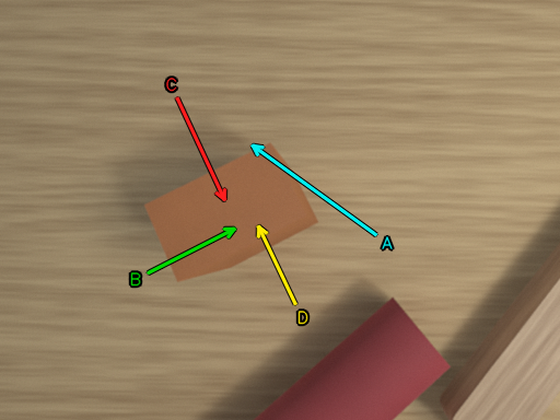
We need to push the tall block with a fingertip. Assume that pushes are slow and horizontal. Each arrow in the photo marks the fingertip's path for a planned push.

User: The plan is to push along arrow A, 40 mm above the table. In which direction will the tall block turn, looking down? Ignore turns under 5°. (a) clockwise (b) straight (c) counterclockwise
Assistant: c
